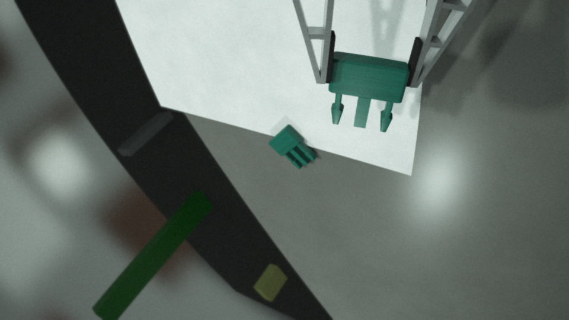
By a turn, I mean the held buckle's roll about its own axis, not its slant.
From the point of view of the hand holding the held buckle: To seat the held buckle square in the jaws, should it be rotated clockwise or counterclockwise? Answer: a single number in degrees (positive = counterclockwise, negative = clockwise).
+14

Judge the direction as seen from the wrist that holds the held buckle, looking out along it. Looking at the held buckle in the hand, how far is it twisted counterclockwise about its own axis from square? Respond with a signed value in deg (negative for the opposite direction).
-14

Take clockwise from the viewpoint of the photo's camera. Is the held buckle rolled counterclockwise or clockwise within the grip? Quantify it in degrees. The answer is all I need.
14° clockwise
